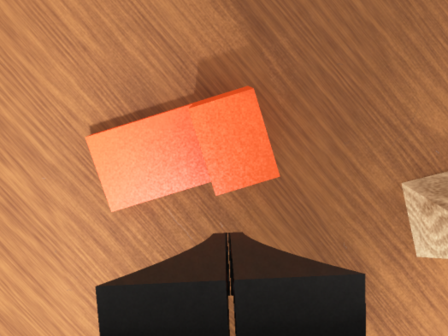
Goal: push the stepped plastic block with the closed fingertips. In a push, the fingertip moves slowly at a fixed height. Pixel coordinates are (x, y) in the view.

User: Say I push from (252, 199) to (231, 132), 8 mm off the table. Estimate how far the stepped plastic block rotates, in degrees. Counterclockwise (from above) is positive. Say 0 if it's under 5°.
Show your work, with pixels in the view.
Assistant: In the view, it goes mostly up.
The center of mass is at (205, 143).
The push's line passes right of the center of mass.
Pushing up, right of the center of mass, turns it counterclockwise.
Answer: 31
